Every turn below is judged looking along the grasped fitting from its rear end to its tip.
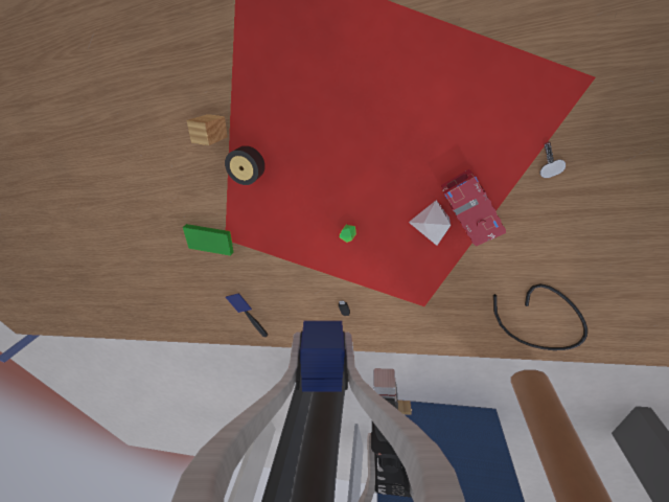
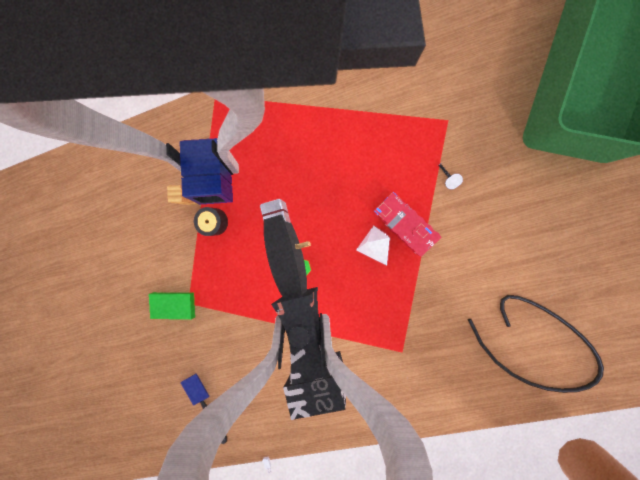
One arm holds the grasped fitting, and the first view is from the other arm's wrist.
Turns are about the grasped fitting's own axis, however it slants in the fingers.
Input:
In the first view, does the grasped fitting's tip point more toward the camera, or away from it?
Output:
Toward

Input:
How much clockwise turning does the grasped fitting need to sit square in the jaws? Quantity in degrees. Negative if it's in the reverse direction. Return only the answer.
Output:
11
